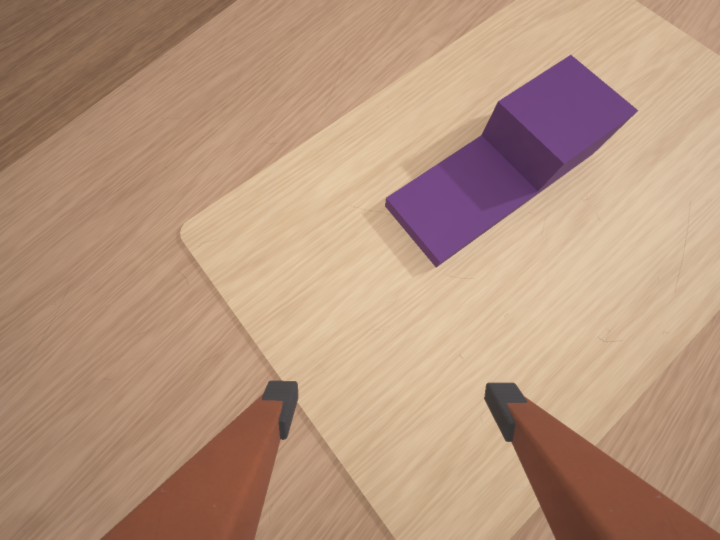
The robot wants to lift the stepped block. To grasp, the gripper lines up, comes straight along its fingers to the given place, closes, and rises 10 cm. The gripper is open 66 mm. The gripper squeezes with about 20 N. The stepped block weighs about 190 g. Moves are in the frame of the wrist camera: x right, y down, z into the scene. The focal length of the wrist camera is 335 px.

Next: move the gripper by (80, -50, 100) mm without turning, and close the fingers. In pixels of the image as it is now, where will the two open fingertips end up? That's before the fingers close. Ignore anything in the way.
(448, 259) and (550, 259)

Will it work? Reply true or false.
false

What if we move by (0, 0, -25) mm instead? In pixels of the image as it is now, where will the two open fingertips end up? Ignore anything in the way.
(282, 420) and (517, 423)

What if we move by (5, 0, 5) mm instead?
(313, 384) and (491, 385)

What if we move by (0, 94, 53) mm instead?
(317, 535) and (446, 537)

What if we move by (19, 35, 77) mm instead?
(354, 402) and (467, 403)

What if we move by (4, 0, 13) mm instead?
(315, 378) and (483, 379)

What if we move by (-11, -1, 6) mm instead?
(270, 381) and (448, 382)
